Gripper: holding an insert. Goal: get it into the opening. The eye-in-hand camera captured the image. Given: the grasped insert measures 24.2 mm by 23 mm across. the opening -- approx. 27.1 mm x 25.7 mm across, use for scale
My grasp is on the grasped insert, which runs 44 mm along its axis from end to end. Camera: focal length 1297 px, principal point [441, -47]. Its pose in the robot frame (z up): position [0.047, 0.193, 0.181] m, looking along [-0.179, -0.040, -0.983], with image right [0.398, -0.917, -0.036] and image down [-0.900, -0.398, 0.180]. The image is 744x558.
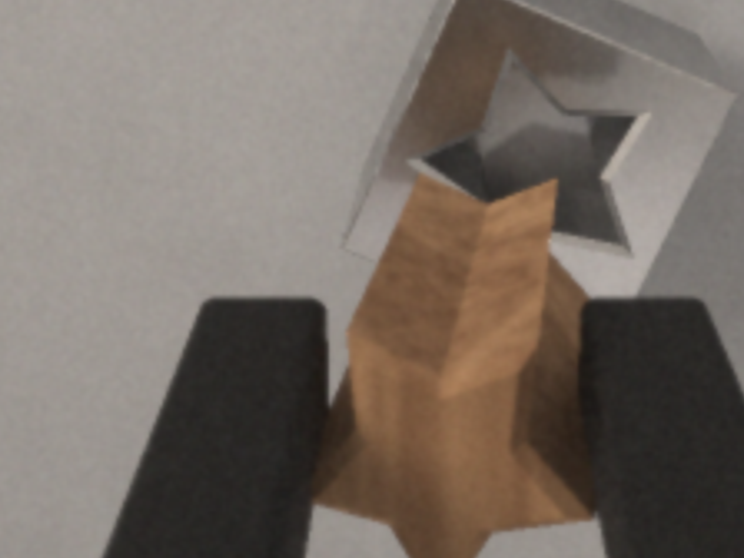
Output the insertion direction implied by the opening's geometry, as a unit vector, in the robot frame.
[0.00, 0.00, -1.00]

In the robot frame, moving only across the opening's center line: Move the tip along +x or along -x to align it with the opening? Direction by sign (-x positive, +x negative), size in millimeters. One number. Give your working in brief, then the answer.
Move right ≈ 6.0 mm, along [0.45, -0.89, 0.00]
Move to the far side ≈ -4.2 mm, along [-0.89, -0.45, 0.00]
x: 6.0 × 0.45 + -4.2 × -0.89 = 6.4 mm
Final answer: -6.4

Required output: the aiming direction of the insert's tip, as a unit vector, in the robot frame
[-0.01, -0.10, -1.00]

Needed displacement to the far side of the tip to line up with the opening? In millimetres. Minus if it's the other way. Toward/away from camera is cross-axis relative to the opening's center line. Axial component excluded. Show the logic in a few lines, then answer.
Tip at [488, 262], opening at [536, 174]
Gap along the axis ≈ 15.7 mm
Pushed straight in, it lands at [488, 208]
Its miss has a component of 32.5 px to the far side
Scale that way ≈ 7.8 px/mm
Offset = 32.5 / 7.8 = 4.2 mm
Final answer: -4.2

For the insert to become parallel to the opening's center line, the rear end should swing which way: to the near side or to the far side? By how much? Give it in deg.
Far side, 3 degrees

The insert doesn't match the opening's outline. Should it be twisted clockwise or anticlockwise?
clockwise

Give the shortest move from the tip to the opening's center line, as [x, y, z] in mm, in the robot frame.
[6.4, -3.5, 0.0]

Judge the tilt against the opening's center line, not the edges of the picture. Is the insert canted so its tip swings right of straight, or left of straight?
Right

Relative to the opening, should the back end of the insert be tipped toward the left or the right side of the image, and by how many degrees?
Toward the right side, 5 degrees

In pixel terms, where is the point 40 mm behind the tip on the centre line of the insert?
[444, 446]

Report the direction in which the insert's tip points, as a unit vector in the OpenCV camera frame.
[0.12, -0.13, 0.98]

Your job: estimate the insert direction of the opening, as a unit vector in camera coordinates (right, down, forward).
[0.04, -0.18, 0.98]

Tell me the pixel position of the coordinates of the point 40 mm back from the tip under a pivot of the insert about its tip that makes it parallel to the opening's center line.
[488, 469]

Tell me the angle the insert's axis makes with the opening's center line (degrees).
6 degrees
